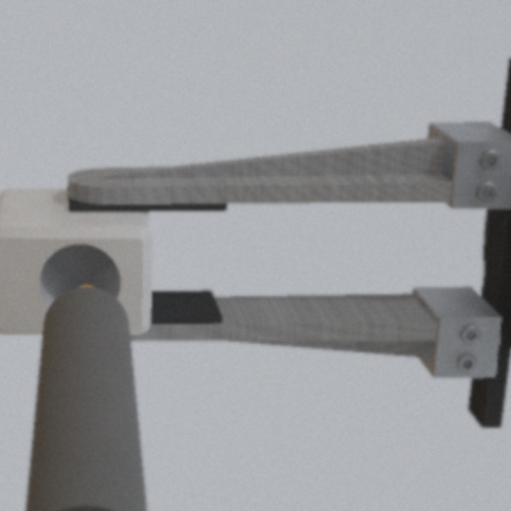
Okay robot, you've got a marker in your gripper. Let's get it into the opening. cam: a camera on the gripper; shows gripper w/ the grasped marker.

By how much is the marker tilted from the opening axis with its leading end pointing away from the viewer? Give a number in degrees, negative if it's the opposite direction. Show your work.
If it were straight, the marker would be seen about 18° from end-on
It's seen about 17° from end-on
Its back end leans 18 - 17 = 1° toward the viewer, so its leading end points away from the viewer
=> 1
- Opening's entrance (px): [80, 283]
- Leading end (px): [86, 286]
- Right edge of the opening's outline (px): [120, 283]
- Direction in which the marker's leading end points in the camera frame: [0.00, -0.34, 0.94]
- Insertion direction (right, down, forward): [0.00, -0.36, 0.93]
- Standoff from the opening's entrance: 5.3 mm
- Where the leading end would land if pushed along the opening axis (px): [86, 279]
